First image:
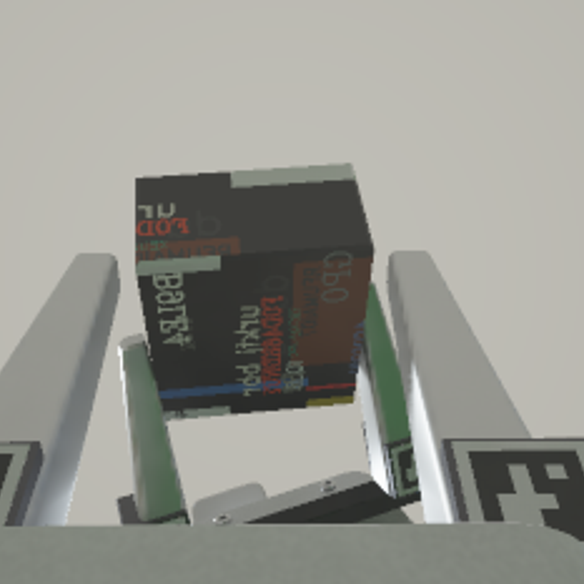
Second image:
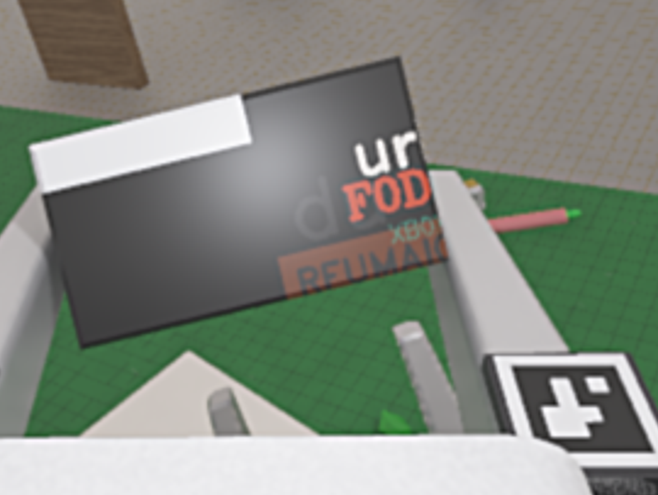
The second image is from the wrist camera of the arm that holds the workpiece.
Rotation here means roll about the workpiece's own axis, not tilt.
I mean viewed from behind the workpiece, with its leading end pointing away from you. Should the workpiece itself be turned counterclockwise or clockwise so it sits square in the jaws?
Clockwise

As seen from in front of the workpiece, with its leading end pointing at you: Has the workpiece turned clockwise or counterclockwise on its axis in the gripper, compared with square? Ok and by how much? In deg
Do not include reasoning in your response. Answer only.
Clockwise, 13°

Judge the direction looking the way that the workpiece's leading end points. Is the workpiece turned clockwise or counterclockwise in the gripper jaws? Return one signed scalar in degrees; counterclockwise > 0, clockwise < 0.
13

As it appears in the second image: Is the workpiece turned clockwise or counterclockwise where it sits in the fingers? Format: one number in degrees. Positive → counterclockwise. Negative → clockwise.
13
